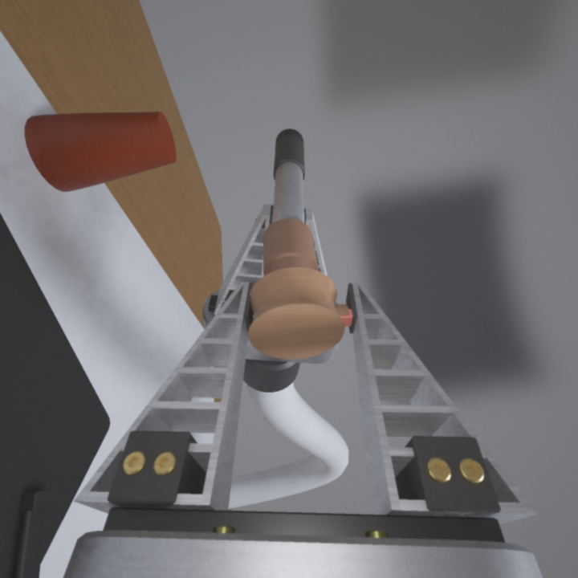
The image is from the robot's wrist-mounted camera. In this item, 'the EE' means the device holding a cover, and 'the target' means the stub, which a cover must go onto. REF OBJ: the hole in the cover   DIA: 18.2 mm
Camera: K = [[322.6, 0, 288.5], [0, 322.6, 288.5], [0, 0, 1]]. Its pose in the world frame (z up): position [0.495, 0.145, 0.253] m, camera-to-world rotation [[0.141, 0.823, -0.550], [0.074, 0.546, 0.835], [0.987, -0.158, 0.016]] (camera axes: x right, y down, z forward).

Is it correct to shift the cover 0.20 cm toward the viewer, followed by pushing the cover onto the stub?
No. That move goes the wrong way. Tilt the cover's back end 4° to the left, pivoting on its leading end. Shift the cover 0.20 cm away from the viewer. Then slide it straight on.

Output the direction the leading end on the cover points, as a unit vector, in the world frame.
[-0.99, 0.15, 0.07]

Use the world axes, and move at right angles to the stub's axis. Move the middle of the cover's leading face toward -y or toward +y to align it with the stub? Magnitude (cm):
+y, 0.19 cm

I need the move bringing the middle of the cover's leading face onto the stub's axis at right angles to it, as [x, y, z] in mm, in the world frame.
[0.3, 1.9, -0.1]
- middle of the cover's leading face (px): x=287, y=238
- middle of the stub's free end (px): x=288, y=228
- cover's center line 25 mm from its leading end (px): x=290, y=273
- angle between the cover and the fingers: 5°
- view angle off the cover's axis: 39°
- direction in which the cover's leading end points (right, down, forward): [-0.06, -0.74, 0.67]
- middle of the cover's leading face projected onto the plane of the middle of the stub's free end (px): x=288, y=225
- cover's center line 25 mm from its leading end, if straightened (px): x=287, y=273
